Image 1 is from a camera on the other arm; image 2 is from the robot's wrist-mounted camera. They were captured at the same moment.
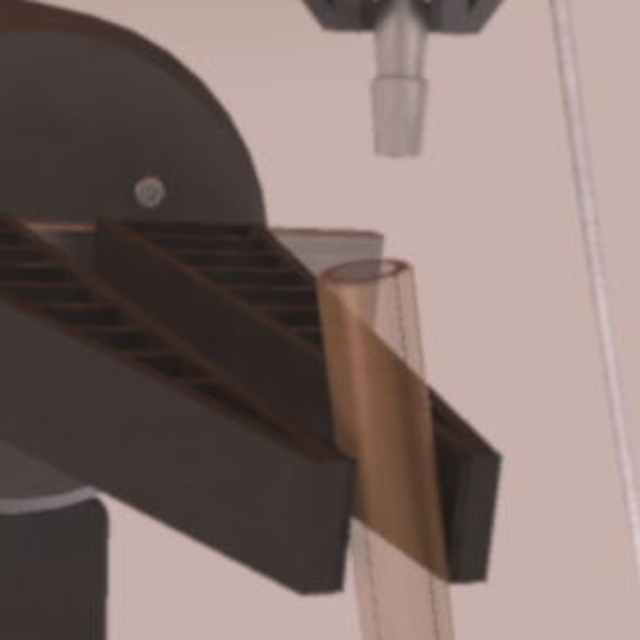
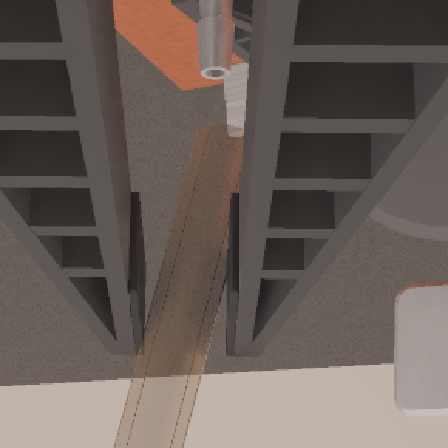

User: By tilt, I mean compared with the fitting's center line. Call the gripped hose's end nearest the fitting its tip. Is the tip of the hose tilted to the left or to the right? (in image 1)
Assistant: The tip is tilted to the left.
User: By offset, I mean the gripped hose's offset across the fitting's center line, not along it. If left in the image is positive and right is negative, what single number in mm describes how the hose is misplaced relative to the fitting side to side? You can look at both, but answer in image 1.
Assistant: +3.0 mm
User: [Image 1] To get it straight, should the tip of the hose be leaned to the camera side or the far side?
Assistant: Lean it 14° to the far side.
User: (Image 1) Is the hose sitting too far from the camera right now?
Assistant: Yes
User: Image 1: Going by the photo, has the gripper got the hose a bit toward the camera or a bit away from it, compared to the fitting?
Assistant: A bit away from the camera, 1.6 mm.
